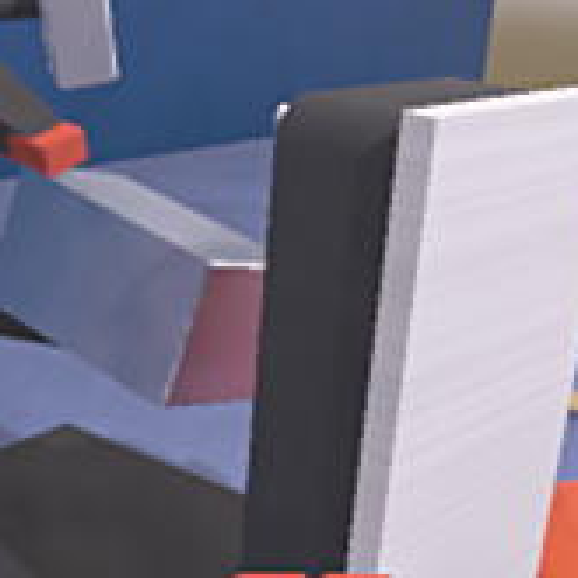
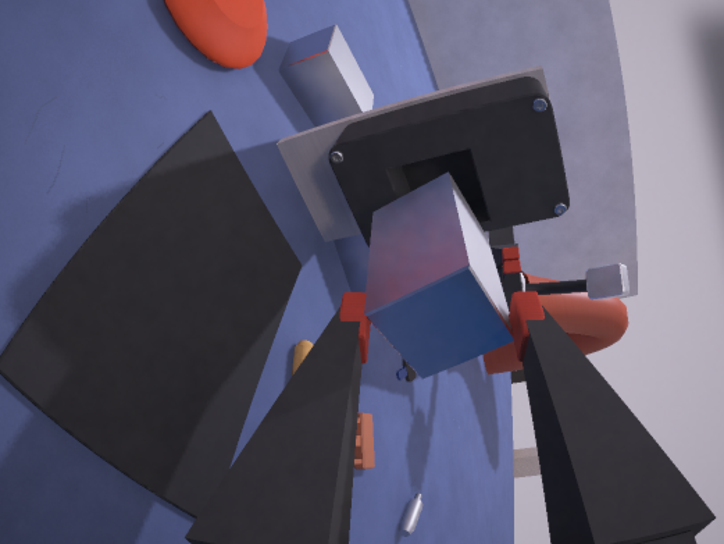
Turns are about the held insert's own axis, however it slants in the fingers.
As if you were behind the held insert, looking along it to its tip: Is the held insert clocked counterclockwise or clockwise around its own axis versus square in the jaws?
counterclockwise

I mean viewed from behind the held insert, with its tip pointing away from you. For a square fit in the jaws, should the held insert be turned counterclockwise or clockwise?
clockwise

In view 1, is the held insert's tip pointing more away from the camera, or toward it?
toward
